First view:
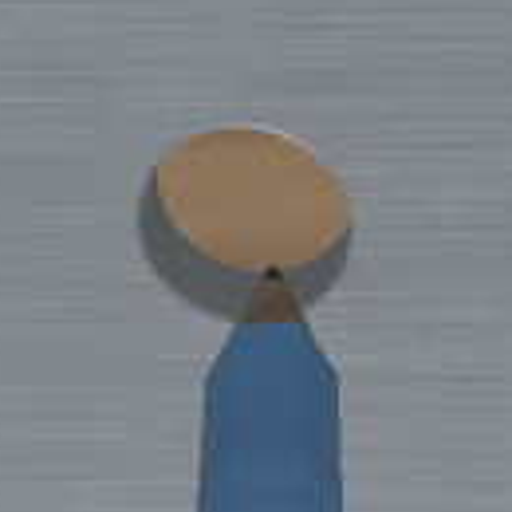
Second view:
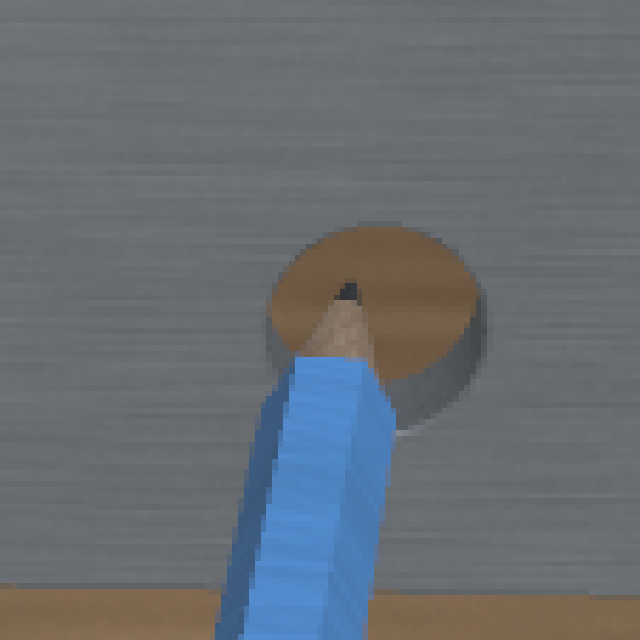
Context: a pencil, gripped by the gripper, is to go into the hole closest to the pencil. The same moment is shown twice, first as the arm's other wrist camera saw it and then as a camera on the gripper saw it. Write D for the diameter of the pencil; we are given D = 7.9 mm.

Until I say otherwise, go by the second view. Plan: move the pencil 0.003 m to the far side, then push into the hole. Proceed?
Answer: Not yet. Swing the pencil's back end 6° right, pivoting on its leading end. Then make that move, and guide it straight in.
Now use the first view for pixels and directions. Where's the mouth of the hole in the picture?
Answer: (244, 226)
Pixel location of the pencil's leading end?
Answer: (272, 271)
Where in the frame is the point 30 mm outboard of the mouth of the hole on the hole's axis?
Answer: (182, 449)
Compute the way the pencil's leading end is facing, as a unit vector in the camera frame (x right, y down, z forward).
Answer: [-0.10, -0.46, 0.88]
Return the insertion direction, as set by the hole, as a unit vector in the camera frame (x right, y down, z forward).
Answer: [0.00, -0.50, 0.87]
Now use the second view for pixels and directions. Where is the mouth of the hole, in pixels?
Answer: (375, 333)
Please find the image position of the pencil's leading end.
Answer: (350, 287)
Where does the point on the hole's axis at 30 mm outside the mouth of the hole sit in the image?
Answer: (392, 555)
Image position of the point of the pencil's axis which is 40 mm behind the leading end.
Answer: (292, 615)
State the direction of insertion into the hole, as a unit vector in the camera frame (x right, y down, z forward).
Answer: [0.01, -0.61, 0.79]
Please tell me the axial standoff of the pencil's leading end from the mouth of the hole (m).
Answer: 0.000 m
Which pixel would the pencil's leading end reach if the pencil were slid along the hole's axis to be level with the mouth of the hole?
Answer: (350, 286)
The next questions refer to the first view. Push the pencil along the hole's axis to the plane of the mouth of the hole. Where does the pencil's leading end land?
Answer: (273, 269)
